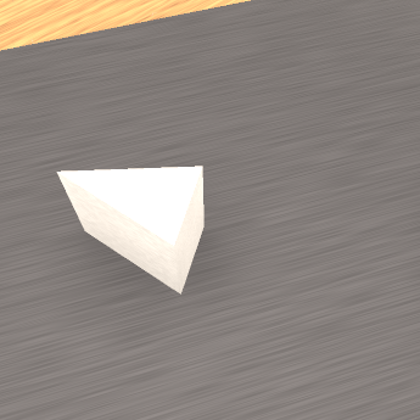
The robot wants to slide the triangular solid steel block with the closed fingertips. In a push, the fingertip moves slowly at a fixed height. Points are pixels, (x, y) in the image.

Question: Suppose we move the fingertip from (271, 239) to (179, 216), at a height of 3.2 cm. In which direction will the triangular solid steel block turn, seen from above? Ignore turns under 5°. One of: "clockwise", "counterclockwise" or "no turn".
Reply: no turn
